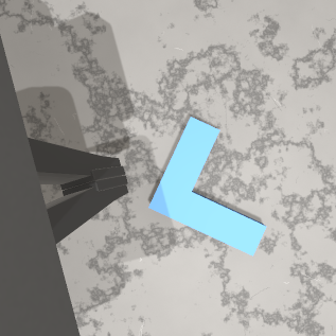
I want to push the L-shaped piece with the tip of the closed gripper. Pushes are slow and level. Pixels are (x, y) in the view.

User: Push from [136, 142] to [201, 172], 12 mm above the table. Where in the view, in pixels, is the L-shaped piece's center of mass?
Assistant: [201, 193]

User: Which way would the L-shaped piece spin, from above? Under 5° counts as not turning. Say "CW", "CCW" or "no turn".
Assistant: CW
